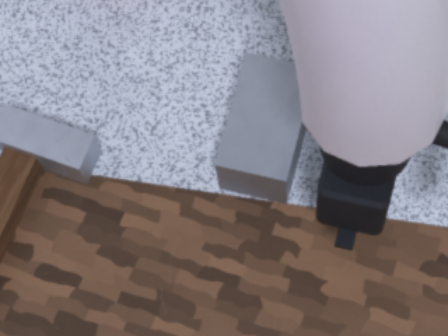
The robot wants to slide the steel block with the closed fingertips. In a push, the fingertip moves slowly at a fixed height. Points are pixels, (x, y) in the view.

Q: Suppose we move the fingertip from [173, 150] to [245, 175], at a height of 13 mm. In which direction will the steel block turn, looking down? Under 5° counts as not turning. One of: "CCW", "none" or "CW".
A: CCW
